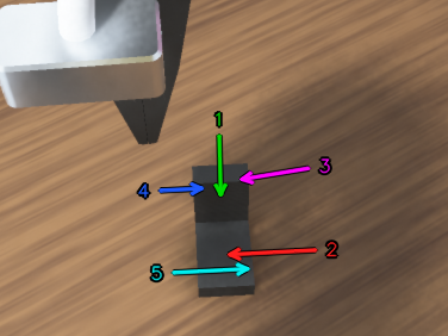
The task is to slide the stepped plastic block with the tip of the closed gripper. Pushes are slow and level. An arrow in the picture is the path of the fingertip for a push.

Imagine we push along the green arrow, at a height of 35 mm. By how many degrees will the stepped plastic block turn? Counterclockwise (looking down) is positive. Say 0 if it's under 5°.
0
